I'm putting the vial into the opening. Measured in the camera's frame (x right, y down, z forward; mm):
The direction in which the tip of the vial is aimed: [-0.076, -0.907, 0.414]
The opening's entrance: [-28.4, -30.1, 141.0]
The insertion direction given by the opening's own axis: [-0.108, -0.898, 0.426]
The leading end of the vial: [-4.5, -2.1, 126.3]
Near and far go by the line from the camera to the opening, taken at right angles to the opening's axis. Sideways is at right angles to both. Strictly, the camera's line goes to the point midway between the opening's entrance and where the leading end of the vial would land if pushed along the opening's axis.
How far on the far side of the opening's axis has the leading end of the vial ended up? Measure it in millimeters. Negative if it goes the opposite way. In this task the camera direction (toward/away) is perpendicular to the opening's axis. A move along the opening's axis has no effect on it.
-2.8
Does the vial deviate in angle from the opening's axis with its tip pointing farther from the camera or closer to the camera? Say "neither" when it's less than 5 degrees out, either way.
neither
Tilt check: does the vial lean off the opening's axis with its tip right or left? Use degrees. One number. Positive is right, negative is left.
1.8
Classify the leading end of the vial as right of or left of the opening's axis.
Right
